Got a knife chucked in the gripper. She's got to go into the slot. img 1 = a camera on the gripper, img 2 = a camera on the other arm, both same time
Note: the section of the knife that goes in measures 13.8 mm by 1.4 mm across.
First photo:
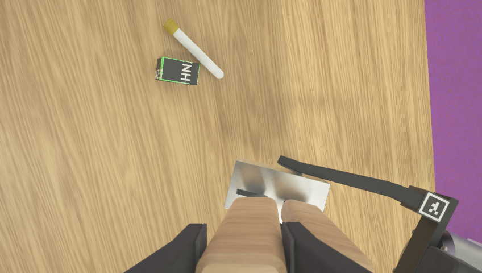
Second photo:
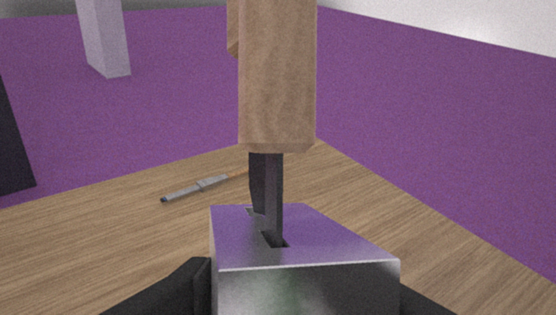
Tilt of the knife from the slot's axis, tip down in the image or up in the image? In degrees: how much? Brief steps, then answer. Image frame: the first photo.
Tip at (257, 195)
50 mm back along its center line: (254, 211)
If it were straight, that would be at (260, 212)
The difference has a component of 1.1 px up in the image
At about 1.94 px/mm, that's 1.1 / 1.94 = 0.6 mm
Its rear end leans asin(0.6 / 50) = 1° that way, so its tip points down in the image
Answer: Down, 1°
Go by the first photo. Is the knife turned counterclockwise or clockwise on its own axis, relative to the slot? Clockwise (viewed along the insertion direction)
Counterclockwise
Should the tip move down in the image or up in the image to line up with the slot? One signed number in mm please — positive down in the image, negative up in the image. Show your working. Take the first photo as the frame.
Tip at (257, 195), slot at (248, 194)
Gap along the axis ≈ 0.4 mm
Pushed straight in, it lands at (257, 195)
Its miss has a component of 0.7 px down in the image
Scale that way ≈ 1.48 px/mm
Offset = 0.7 / 1.48 = 0.5 mm
Answer: -0.5
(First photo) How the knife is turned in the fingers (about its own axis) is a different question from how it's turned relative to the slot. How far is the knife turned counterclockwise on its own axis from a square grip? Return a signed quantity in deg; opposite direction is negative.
0
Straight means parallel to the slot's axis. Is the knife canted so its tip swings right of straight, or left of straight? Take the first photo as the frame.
Right
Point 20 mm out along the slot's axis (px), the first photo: (248, 200)
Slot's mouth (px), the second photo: (253, 211)
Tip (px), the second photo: (259, 213)
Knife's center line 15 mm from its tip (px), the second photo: (259, 163)
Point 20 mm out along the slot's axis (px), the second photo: (253, 147)
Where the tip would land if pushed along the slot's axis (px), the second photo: (259, 214)
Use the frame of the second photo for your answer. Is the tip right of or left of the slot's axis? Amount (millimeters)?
Right, 2.0 mm
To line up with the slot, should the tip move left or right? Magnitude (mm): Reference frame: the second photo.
Left, 2.0 mm
